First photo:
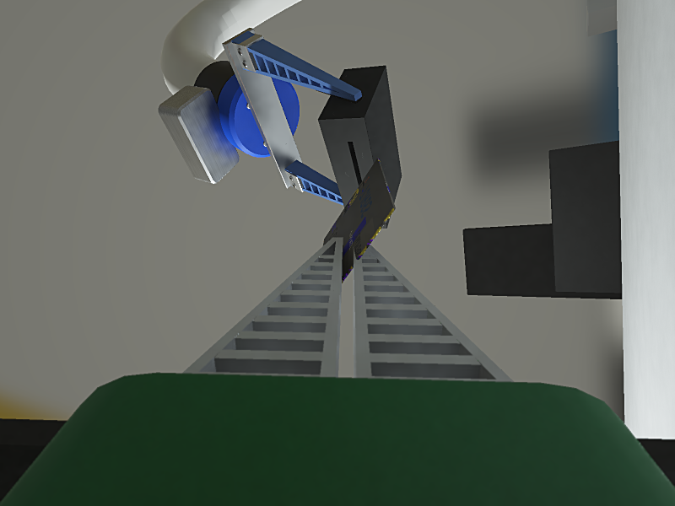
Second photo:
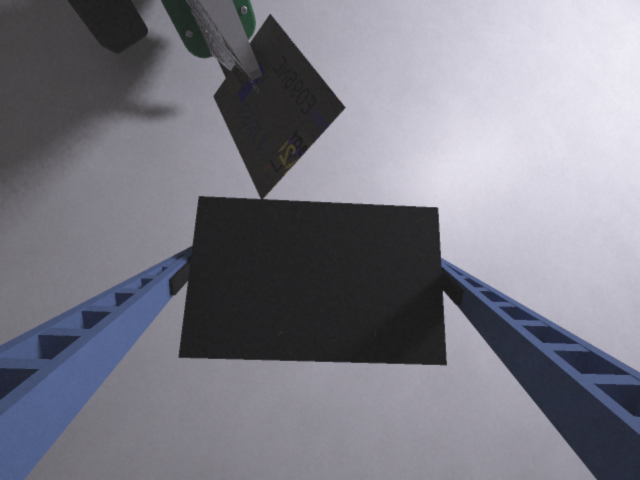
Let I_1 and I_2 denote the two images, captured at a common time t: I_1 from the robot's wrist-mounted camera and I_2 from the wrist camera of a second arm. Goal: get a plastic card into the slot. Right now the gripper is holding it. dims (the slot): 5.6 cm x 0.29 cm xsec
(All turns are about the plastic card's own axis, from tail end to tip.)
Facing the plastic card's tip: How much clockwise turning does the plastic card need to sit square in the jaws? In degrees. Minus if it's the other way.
32

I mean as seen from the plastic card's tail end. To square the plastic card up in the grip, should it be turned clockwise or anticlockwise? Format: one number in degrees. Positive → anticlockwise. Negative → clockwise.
32
